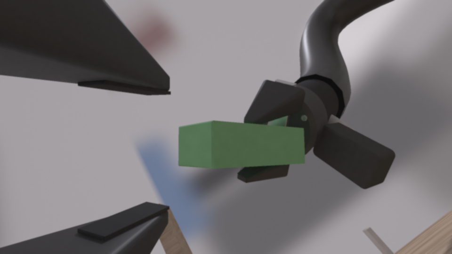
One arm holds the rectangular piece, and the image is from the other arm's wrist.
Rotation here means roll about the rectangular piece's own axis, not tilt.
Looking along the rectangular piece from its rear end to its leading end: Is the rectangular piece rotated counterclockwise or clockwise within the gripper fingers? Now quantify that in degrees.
Clockwise, 29 degrees

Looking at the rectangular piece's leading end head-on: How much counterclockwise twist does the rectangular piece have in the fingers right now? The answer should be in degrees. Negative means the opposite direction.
29

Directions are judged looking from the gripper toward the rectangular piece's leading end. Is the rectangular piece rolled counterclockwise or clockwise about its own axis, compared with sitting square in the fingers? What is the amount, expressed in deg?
Clockwise, 29 degrees
